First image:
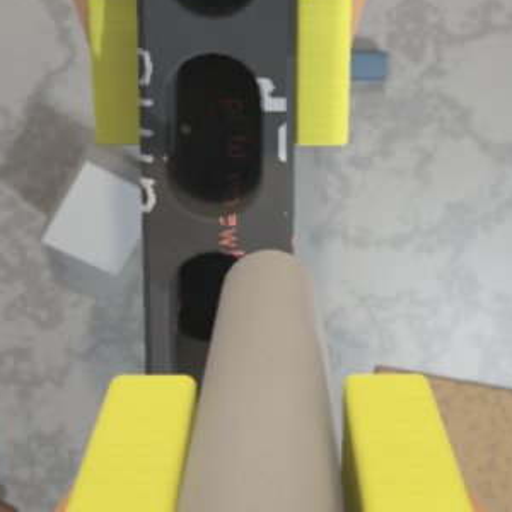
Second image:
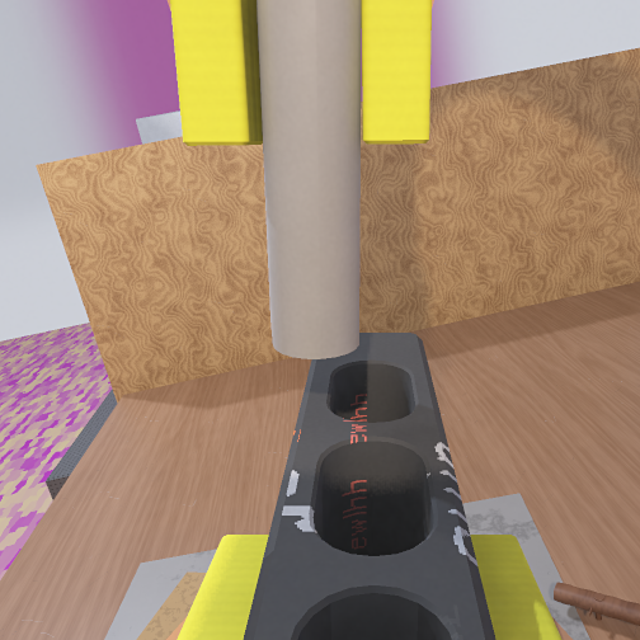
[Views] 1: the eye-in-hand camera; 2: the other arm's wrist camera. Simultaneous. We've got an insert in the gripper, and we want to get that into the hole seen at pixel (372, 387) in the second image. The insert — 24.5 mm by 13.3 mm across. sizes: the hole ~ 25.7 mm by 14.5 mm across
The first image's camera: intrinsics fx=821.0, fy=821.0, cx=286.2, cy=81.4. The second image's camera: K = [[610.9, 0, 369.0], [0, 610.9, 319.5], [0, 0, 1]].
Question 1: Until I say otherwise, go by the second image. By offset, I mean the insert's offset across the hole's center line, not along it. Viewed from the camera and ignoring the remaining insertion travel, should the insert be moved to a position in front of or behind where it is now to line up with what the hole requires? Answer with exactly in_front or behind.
behind

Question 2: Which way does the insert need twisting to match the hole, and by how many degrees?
Clockwise, 10.4°

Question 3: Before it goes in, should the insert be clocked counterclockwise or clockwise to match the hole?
clockwise

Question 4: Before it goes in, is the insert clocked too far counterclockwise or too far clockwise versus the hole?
counterclockwise

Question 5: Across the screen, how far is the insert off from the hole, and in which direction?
9.9 mm to the left

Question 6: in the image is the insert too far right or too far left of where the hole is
too far left

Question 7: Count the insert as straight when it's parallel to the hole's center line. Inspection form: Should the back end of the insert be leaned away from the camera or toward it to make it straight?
The back end should be leaned 1.8° away from the camera.

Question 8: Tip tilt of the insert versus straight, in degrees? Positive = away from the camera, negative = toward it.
+1.8°

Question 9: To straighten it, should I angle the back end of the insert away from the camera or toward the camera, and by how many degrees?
Away from the camera, 1.8 degrees

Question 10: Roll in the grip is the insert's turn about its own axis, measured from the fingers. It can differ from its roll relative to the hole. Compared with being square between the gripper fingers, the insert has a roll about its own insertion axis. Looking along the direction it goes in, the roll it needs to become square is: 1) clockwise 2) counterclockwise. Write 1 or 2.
1
